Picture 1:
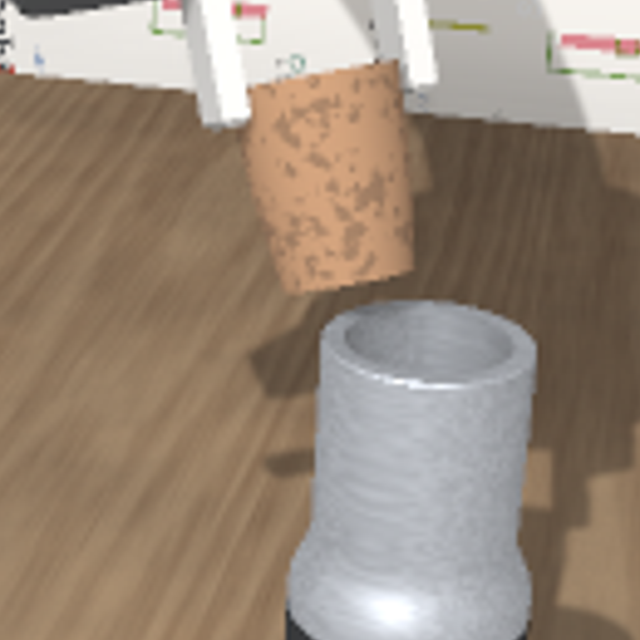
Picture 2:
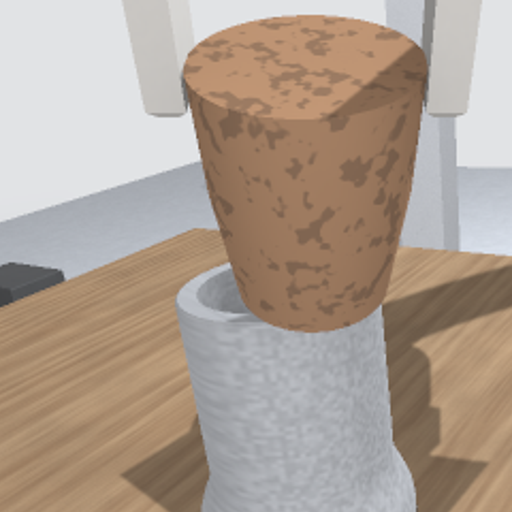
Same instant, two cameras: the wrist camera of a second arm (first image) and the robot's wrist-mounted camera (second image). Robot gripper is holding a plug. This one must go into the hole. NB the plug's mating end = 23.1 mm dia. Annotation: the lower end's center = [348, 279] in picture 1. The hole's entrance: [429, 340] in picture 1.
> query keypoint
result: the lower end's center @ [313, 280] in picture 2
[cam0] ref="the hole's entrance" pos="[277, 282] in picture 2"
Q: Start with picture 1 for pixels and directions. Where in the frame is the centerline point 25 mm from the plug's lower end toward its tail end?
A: [317, 103]

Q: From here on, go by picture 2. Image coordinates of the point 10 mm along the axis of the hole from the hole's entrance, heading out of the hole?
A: [267, 217]

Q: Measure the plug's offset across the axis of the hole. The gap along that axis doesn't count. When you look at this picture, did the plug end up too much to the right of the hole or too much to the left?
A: right

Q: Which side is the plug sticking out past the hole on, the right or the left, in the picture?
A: right

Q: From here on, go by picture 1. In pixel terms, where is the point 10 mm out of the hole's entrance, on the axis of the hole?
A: [434, 273]

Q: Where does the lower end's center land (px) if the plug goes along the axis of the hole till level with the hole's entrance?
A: [347, 309]

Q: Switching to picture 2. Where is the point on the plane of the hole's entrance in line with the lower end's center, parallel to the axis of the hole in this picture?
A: [317, 313]

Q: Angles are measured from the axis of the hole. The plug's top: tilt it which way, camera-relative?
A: Away from the camera.

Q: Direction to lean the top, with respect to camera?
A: Away from the camera.

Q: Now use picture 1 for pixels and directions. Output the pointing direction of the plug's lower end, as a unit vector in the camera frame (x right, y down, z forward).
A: [0.18, 0.96, 0.23]

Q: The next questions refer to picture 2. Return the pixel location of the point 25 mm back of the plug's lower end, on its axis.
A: [307, 97]

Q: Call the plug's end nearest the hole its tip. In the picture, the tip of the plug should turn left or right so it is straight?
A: right

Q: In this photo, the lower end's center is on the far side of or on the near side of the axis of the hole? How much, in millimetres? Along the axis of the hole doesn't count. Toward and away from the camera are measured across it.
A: near side, 14.4 mm

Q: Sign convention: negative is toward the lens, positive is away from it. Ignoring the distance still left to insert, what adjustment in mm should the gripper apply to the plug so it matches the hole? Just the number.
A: 14.4

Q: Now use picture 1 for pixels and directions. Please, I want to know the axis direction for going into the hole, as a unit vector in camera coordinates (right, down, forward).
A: [-0.06, 0.87, 0.49]

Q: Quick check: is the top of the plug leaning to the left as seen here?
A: Yes.

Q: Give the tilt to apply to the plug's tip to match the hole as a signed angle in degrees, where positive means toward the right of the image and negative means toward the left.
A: -14°
